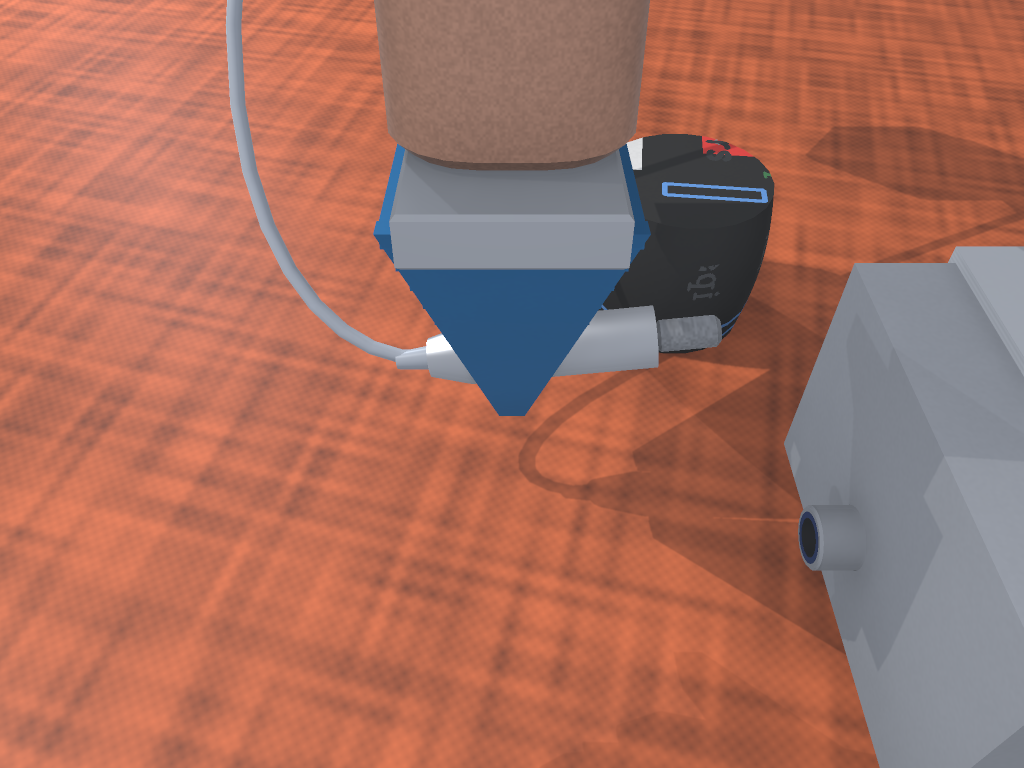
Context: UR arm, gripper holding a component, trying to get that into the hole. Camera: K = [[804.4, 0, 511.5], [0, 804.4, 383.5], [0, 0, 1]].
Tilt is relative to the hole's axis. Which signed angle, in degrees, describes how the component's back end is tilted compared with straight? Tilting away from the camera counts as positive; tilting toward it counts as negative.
+6.1°
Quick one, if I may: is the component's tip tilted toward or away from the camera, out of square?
Toward
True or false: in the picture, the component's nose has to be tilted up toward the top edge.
False
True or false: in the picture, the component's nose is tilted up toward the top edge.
True
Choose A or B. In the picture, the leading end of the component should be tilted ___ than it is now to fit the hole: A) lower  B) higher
A
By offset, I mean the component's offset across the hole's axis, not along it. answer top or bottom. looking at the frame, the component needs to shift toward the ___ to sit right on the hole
bottom
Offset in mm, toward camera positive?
-11.3 mm
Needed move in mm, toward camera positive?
11.3 mm
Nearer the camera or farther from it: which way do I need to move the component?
Nearer the camera.
